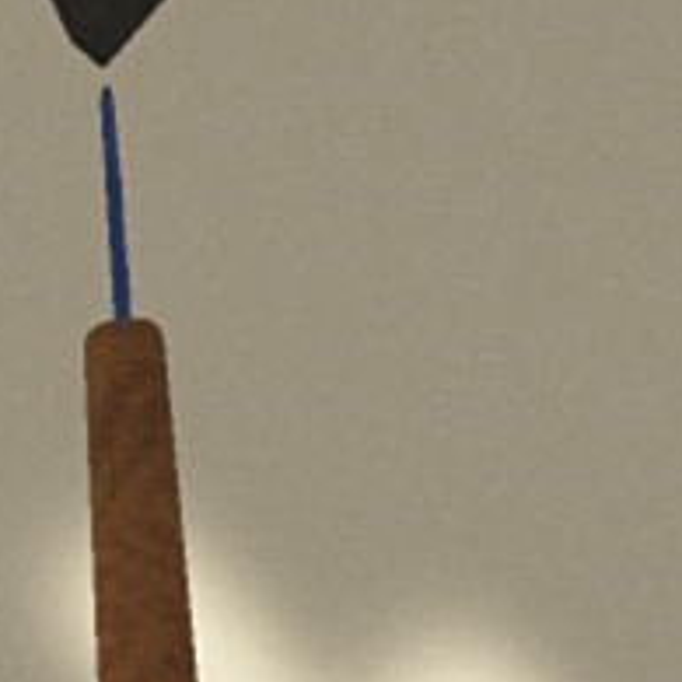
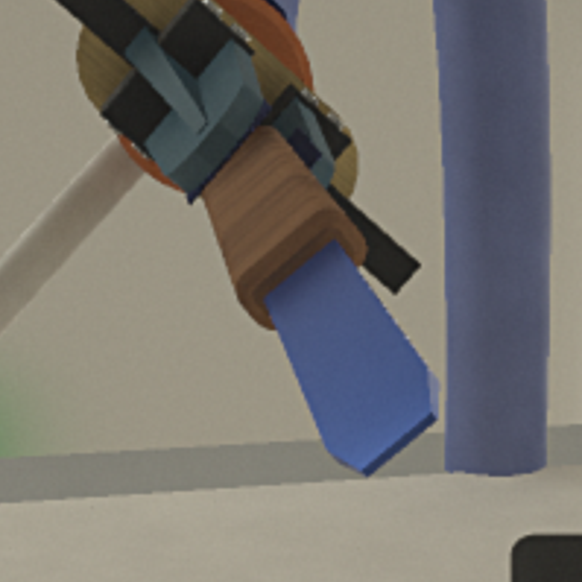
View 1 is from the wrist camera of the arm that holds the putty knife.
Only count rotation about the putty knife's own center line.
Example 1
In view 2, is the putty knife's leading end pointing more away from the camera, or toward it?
Toward
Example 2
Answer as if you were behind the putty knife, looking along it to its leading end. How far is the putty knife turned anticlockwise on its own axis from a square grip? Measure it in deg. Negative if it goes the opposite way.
+9.2
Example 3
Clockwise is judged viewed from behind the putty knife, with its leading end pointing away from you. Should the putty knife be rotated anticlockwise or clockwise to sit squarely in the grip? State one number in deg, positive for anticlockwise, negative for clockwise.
-9.2
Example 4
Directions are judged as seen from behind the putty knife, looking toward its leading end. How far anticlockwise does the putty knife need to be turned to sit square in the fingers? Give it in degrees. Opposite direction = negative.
-9.2
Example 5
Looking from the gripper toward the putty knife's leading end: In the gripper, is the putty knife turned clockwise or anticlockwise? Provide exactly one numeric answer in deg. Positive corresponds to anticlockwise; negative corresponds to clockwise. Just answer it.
+9.2
